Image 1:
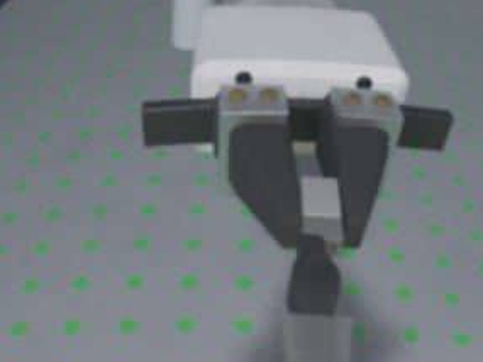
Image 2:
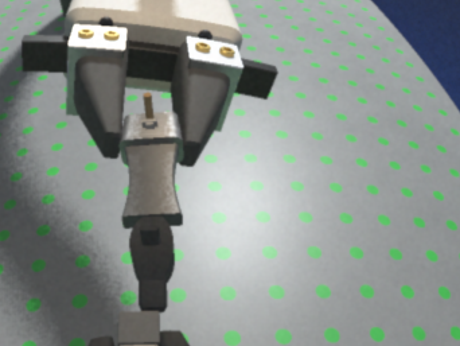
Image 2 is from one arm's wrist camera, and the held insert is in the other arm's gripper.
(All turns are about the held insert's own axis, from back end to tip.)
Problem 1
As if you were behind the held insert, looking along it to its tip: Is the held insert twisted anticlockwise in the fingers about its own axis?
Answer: No
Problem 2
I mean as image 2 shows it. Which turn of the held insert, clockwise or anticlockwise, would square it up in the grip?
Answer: Clockwise
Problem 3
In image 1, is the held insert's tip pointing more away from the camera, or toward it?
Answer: Away
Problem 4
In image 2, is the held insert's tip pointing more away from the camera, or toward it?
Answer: Toward
